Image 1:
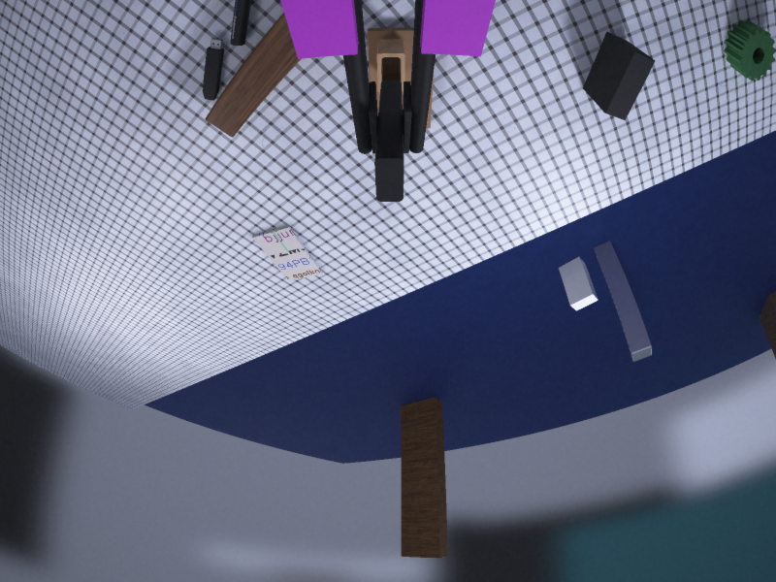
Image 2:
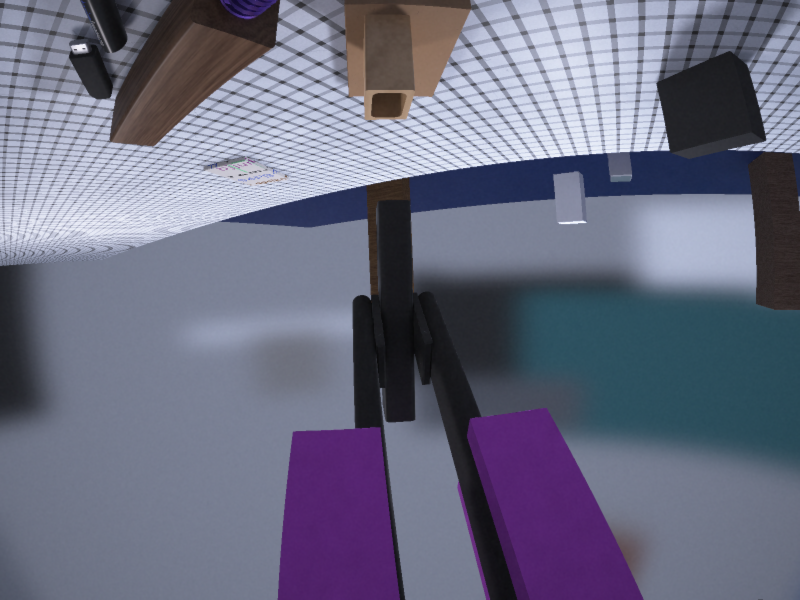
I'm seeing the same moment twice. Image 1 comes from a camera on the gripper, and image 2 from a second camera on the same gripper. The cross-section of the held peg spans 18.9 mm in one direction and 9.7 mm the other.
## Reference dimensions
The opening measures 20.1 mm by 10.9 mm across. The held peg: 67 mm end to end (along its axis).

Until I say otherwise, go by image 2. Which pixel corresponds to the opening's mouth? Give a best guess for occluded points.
(387, 105)
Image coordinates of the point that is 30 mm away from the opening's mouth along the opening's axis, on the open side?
(391, 190)
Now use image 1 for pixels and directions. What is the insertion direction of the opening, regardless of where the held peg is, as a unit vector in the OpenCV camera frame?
[0.01, -0.82, 0.58]
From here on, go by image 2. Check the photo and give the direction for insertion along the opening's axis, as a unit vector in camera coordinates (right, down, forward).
[-0.04, -1.00, -0.08]
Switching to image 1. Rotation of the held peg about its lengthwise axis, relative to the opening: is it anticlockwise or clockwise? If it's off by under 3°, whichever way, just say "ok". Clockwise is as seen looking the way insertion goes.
ok
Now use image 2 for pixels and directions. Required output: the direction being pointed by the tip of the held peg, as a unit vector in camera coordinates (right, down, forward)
[-0.03, -1.00, -0.08]
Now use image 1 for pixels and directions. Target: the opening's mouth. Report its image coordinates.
(391, 73)
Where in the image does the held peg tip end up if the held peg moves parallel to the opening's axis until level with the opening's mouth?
(391, 72)
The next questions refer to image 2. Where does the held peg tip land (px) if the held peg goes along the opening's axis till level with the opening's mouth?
(388, 105)
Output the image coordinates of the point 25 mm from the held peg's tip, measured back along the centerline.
(394, 283)
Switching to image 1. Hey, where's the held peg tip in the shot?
(391, 97)
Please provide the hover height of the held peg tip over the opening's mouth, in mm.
35 mm
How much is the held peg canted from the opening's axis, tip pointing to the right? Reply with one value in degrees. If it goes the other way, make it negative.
0.6
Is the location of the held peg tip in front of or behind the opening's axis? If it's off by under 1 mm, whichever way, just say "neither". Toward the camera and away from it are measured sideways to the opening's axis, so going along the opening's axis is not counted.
neither
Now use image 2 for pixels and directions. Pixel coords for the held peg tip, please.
(391, 205)
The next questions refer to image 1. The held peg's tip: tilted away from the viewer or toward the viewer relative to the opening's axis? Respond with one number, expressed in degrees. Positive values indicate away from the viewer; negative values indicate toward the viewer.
-0.4
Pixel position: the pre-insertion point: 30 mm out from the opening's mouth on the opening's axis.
(391, 94)
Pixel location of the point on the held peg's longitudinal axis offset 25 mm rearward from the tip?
(390, 121)
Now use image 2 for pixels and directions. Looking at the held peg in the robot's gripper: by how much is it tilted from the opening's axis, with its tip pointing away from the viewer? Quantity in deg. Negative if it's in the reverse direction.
-0.3
